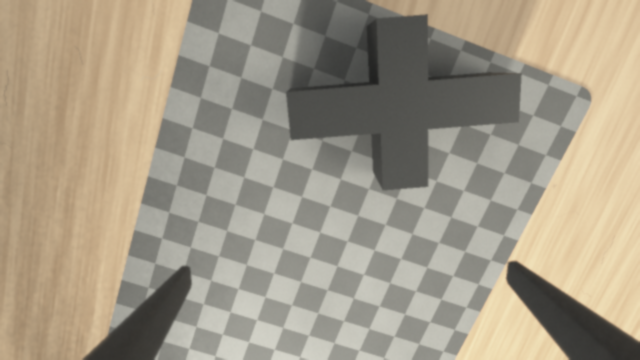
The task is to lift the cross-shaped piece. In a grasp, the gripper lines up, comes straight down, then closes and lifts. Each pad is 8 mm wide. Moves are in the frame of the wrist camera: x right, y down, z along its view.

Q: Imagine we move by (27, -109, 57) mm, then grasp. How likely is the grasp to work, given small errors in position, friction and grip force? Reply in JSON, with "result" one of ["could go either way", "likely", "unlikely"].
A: {"result": "unlikely"}

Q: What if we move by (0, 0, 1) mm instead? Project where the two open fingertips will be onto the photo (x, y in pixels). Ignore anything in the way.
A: (191, 275) and (505, 270)
